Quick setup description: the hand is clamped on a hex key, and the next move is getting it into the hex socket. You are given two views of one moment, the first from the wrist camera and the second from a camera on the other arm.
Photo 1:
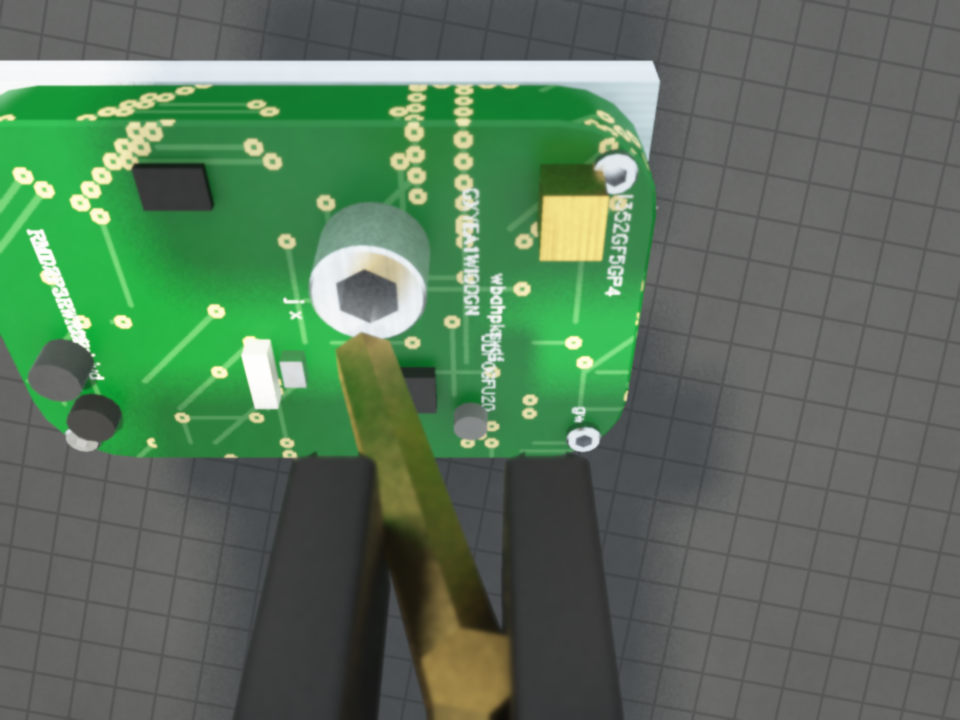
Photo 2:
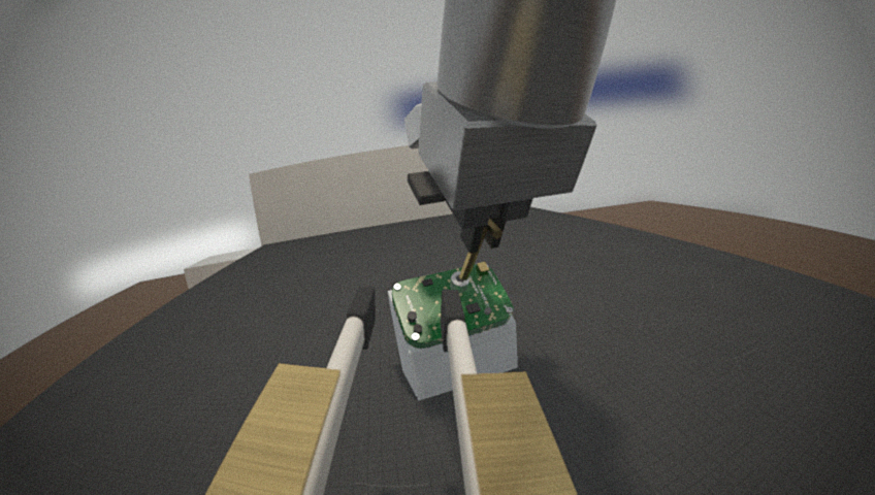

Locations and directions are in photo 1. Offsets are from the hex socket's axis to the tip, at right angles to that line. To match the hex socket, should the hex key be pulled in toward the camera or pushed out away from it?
Pulled in
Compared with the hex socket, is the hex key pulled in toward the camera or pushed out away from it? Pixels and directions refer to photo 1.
Pushed out
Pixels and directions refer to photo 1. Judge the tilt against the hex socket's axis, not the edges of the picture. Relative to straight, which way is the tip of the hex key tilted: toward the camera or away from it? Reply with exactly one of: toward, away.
away
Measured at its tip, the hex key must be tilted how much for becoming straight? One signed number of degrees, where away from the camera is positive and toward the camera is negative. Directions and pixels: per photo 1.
-15°
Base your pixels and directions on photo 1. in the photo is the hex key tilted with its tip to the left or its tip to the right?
left
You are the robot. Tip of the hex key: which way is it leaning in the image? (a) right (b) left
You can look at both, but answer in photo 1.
b
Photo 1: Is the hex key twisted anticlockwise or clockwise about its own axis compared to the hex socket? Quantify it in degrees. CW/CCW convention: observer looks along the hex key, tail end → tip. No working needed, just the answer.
0°
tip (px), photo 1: (363,356)
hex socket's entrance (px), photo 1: (367,297)
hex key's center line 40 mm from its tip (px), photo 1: (453,636)
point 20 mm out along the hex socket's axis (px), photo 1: (346,431)
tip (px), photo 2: (463,278)
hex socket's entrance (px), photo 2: (460,278)
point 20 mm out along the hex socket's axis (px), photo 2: (464,260)
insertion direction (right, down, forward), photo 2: [-0.10, 0.68, 0.73]
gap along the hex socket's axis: 5.3 mm
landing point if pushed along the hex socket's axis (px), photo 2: (462,282)
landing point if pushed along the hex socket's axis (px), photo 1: (368,325)
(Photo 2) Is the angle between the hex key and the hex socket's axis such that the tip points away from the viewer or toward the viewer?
toward
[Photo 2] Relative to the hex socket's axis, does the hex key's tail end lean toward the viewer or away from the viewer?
away
